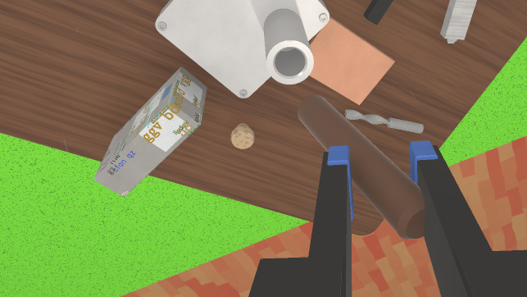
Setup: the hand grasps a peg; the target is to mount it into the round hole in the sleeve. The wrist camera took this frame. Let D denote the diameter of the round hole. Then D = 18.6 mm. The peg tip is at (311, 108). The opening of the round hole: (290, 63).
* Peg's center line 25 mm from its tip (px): (332, 130)
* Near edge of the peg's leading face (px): (308, 98)
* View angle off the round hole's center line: 24°
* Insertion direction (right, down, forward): [-0.12, -0.57, 0.81]
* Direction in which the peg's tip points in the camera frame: [-0.38, -0.46, 0.80]
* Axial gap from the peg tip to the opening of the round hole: 57 mm
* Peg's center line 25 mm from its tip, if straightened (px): (317, 136)
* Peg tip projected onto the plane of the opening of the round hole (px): (299, 61)
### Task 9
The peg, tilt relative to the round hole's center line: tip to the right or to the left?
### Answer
Left
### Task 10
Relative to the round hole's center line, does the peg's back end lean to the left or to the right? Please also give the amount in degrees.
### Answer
16° right
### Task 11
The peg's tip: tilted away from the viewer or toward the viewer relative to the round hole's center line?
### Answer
Away
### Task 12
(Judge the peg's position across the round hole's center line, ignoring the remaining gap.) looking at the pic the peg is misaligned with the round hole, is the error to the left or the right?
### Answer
to the right
